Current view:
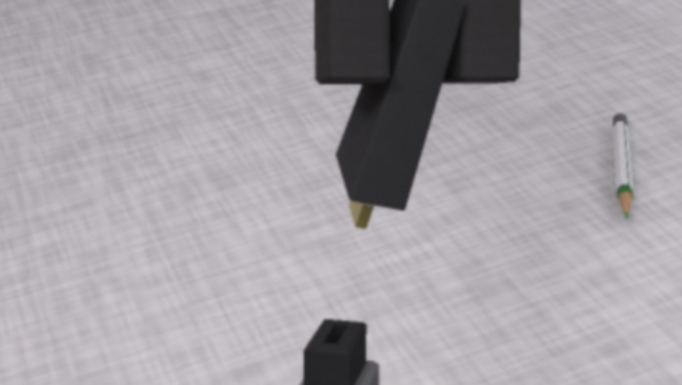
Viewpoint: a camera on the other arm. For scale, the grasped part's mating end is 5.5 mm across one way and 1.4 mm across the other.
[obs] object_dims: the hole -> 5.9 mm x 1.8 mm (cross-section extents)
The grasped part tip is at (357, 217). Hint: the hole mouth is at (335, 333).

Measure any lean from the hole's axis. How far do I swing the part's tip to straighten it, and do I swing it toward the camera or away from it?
9°, toward the camera

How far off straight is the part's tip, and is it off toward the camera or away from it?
9°, away from the camera

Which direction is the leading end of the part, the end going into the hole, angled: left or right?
left

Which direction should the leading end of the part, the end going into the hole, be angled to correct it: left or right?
right

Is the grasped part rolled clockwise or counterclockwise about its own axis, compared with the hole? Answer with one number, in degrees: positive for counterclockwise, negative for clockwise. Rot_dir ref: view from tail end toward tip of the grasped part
23

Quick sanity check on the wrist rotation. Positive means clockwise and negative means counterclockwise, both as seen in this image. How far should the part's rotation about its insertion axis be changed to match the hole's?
23°

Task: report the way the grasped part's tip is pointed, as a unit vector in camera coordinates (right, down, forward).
[-0.28, 0.83, 0.48]

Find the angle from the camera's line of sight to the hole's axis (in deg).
66°

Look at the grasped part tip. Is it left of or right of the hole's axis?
Right

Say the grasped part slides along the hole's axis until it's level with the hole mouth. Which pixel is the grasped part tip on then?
(356, 343)

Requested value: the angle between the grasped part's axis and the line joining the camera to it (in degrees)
64°

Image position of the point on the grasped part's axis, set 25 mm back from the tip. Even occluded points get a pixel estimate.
(423, 20)

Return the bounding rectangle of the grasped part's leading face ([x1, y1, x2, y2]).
[348, 205, 366, 229]

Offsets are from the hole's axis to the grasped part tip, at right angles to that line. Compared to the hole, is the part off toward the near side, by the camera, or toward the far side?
Toward the near side, 2.8 mm.

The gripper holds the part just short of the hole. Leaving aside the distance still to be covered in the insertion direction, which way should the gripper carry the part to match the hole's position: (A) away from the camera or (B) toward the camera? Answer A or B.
A

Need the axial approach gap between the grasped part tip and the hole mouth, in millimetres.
16.5 mm

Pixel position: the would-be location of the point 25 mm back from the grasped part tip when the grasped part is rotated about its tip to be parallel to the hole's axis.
(357, 3)

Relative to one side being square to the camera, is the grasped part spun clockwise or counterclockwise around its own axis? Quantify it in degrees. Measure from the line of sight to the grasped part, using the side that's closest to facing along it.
Counterclockwise, 17°

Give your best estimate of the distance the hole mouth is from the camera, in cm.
13.5 cm
